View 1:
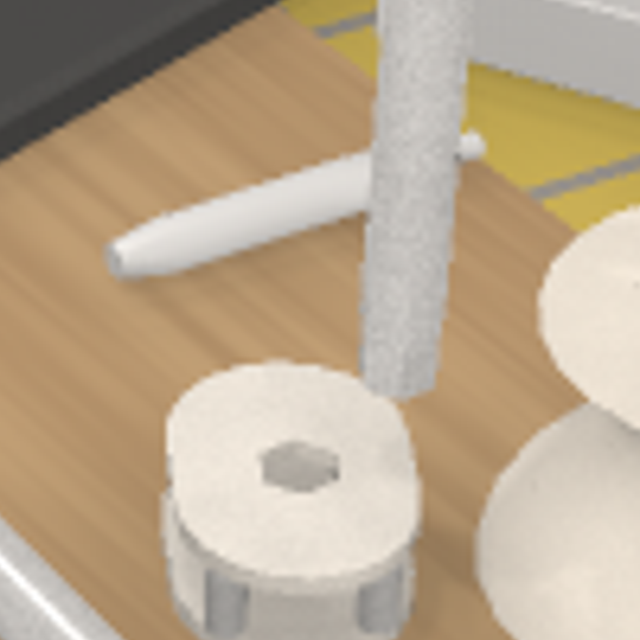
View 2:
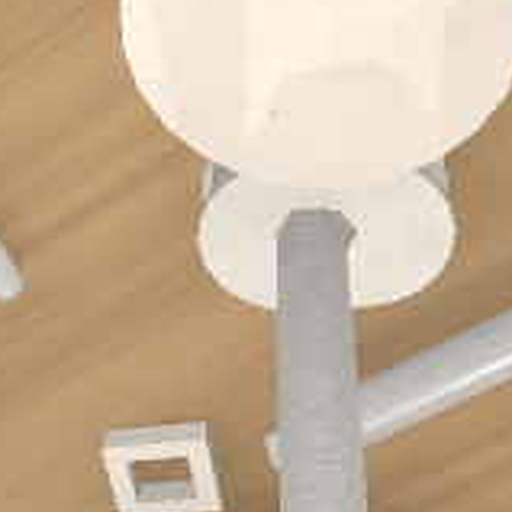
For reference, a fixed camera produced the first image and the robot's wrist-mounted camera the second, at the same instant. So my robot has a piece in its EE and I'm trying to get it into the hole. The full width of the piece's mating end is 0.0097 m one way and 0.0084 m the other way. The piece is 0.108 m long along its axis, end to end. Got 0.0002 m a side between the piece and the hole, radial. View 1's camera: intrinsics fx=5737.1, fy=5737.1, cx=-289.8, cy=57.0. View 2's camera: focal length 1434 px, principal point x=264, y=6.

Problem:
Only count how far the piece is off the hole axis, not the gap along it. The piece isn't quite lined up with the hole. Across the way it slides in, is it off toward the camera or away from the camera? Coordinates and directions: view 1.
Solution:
away
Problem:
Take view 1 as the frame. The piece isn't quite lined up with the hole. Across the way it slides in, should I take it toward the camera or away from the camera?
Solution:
toward
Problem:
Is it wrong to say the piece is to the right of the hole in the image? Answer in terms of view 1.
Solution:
No
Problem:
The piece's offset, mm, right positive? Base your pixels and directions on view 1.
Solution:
10.5 mm
